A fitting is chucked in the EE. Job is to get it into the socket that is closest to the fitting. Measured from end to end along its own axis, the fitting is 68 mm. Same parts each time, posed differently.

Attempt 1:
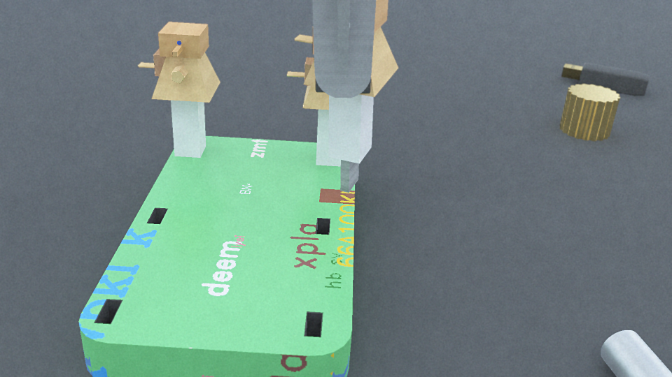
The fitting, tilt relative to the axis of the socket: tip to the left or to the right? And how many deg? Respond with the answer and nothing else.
right, 2°

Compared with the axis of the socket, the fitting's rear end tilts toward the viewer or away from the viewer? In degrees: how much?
toward, 5°

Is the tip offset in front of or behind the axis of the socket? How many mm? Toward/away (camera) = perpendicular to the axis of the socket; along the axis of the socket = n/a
in front, 1 mm

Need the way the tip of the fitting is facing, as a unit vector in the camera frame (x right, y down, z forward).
[-0.01, 0.83, 0.55]

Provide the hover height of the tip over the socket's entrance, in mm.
18 mm

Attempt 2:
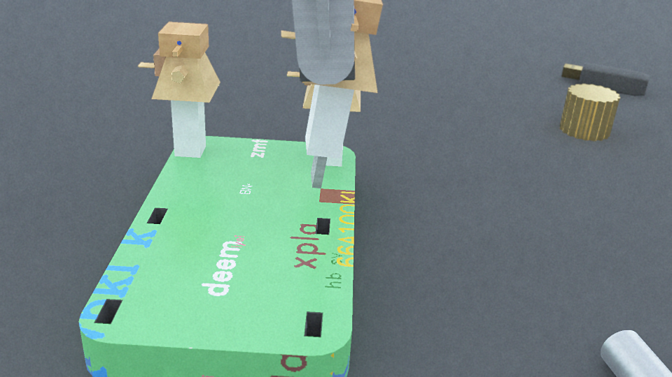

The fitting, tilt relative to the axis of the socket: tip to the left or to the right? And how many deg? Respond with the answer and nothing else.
left, 7°

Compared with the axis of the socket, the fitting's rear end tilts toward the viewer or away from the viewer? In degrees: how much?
toward, 4°

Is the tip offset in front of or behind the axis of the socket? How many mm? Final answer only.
in front, 2 mm

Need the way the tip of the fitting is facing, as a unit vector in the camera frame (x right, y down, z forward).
[-0.18, 0.82, 0.54]

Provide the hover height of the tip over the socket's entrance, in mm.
20 mm

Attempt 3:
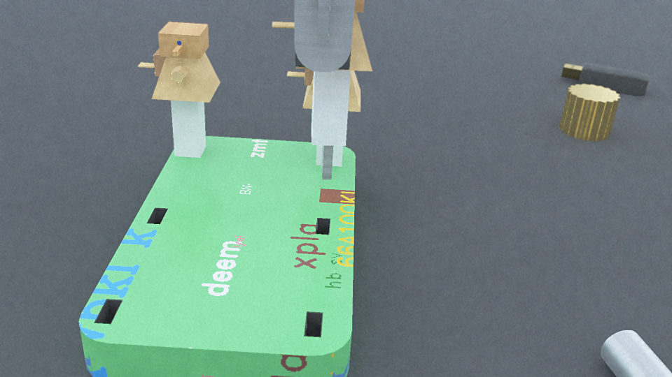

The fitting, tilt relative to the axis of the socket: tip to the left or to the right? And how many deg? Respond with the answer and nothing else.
0°

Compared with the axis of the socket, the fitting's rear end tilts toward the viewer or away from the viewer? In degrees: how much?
0°

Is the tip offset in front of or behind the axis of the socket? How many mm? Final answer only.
in front, 2 mm

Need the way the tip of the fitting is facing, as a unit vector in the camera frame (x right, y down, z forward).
[-0.05, 0.87, 0.48]

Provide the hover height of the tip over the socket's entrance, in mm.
23 mm

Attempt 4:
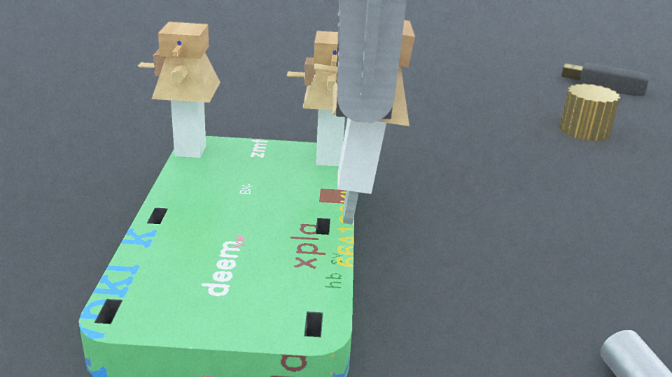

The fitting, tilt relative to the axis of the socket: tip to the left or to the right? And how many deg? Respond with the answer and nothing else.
left, 6°

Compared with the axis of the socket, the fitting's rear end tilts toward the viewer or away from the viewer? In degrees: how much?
0°

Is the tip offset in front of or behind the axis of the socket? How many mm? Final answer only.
in front, 11 mm

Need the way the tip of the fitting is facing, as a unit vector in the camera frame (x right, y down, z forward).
[-0.16, 0.86, 0.48]

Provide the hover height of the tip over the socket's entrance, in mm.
11 mm

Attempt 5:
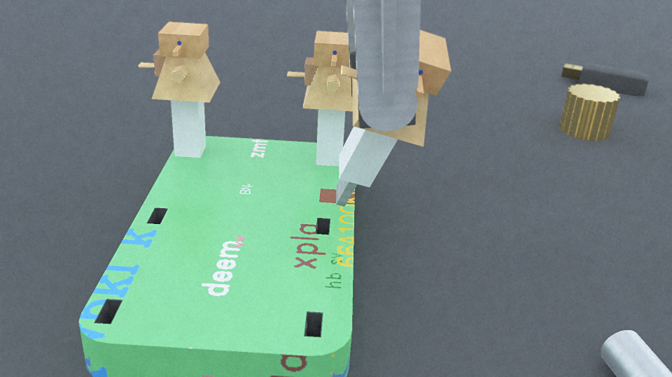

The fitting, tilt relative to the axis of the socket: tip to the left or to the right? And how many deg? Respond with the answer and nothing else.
left, 18°

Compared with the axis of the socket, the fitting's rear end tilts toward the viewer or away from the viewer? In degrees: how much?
toward, 17°

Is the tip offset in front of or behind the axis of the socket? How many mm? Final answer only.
in front, 1 mm

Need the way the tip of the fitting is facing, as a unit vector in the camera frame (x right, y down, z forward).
[-0.35, 0.65, 0.68]

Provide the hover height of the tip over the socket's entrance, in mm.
13 mm
